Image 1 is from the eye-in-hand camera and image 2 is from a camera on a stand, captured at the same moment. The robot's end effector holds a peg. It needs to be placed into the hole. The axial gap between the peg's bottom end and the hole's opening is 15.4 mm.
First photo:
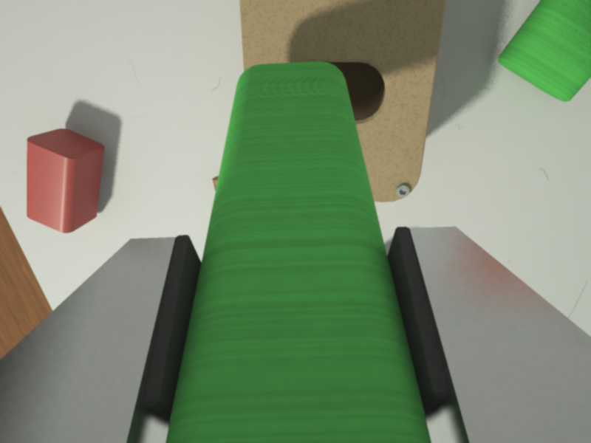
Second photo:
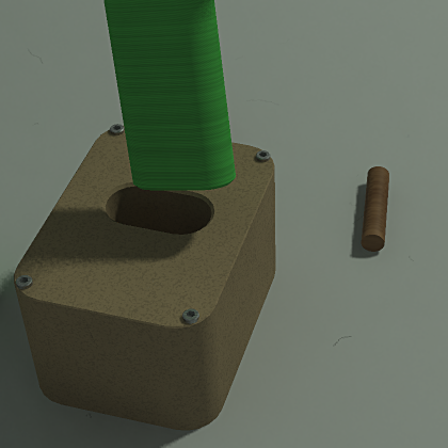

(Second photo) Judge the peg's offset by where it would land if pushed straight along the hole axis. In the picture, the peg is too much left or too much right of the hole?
Too much right
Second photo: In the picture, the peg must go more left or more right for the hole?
More left
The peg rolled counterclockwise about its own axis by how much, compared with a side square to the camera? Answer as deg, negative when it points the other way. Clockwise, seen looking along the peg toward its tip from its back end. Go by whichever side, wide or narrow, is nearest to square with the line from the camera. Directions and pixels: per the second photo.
-24
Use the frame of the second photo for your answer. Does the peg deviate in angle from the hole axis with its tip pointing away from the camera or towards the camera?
towards
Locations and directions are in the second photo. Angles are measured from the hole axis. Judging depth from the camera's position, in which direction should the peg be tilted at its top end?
Toward the camera's position
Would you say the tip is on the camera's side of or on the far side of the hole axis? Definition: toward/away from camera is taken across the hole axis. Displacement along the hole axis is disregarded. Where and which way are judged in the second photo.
camera's side
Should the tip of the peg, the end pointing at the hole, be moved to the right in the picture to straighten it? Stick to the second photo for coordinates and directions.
No
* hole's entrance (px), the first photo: [332, 92]
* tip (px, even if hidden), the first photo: [291, 88]
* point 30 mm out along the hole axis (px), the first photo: [319, 105]
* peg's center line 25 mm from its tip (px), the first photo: [292, 134]
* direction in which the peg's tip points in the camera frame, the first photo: [-0.02, -0.72, 0.69]
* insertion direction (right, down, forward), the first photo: [0.20, -0.42, 0.88]
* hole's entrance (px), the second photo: [158, 207]
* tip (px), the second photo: [184, 182]
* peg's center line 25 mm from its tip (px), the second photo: [173, 104]
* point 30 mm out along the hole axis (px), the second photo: [150, 134]
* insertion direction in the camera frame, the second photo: [-0.04, 0.69, 0.72]
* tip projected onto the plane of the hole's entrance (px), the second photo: [187, 219]
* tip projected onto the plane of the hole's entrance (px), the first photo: [300, 83]
